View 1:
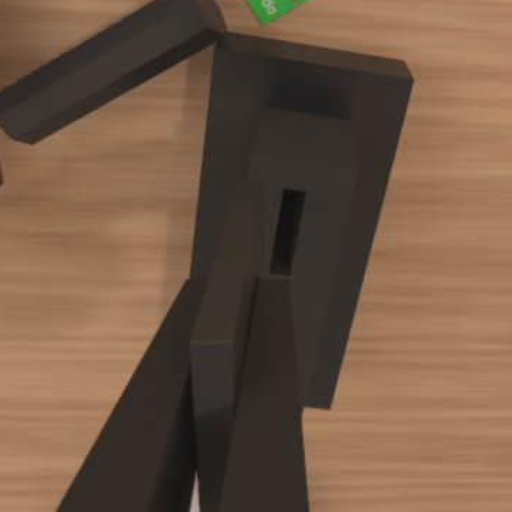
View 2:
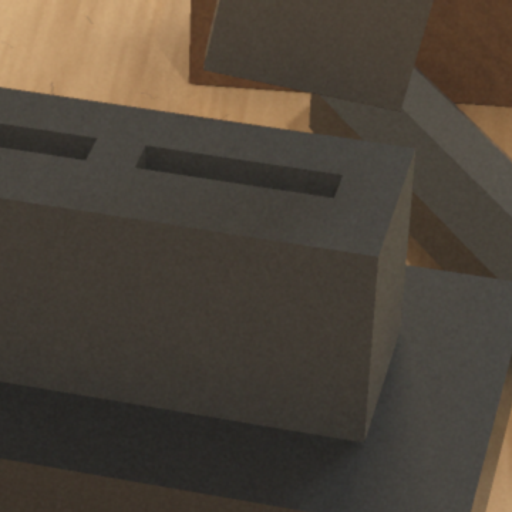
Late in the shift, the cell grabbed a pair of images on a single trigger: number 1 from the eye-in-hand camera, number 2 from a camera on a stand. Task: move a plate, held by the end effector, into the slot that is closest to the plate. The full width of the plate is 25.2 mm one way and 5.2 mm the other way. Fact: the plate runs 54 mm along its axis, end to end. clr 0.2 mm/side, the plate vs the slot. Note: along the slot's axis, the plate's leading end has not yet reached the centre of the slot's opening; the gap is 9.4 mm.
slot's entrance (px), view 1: (286, 233)
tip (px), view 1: (252, 232)
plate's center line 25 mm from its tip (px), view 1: (240, 297)
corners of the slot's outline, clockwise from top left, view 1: (283, 188), (306, 191), (290, 276), (268, 273)
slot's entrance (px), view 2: (238, 171)
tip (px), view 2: (302, 80)
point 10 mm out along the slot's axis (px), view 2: (241, 102)
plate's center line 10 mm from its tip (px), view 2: (320, 13)
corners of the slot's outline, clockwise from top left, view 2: (145, 145), (343, 175), (334, 198), (134, 167)
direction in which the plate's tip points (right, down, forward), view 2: [-0.20, 0.76, 0.62]
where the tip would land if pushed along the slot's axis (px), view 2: (299, 144)
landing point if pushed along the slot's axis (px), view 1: (256, 208)
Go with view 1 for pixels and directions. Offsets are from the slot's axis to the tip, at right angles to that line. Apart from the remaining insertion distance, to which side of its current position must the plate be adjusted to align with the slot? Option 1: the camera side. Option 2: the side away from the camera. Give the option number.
2
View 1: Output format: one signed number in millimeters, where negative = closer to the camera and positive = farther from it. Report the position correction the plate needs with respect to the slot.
6
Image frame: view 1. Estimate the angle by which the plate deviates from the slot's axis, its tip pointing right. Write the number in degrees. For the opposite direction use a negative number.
-0.2
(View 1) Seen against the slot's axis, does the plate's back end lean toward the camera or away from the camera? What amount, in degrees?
10.2° toward
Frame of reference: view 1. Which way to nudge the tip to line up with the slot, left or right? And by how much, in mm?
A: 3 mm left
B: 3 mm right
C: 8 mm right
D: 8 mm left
C
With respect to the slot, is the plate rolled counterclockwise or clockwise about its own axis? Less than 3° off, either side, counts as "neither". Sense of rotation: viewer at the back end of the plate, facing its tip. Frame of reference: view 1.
counterclockwise
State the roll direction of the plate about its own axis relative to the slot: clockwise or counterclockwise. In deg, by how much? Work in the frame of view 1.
9.9° counterclockwise
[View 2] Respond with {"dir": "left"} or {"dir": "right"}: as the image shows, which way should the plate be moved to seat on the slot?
{"dir": "left"}
